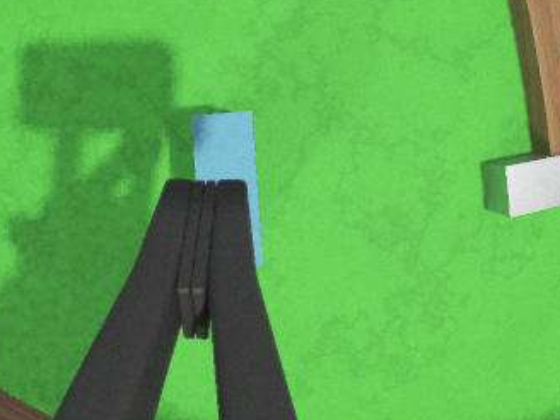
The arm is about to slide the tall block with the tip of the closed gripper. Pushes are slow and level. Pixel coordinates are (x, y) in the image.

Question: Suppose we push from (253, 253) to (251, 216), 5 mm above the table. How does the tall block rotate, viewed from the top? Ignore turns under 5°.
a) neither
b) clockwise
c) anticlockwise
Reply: a
